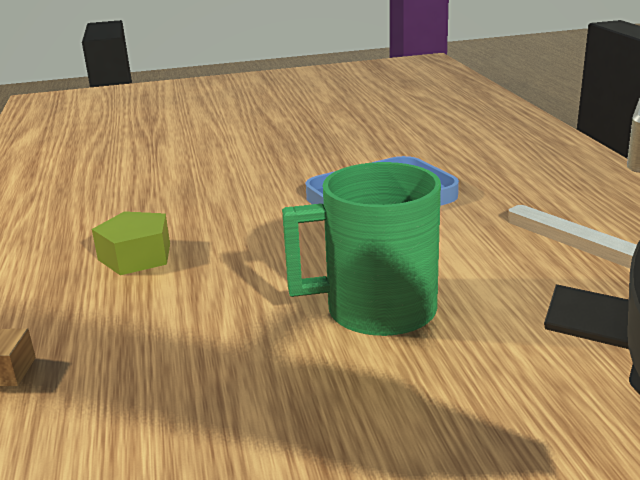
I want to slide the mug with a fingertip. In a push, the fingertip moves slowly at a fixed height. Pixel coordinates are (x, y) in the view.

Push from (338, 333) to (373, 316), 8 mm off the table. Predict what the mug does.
It slides, and turns counterclockwise by about 10° (seen from above).
